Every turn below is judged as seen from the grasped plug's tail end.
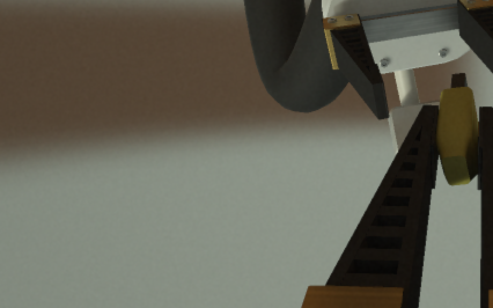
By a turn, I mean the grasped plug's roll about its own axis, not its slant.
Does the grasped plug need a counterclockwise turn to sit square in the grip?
no

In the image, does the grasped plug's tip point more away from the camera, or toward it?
away

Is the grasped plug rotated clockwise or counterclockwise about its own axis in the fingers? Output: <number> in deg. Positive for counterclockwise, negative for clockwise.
10
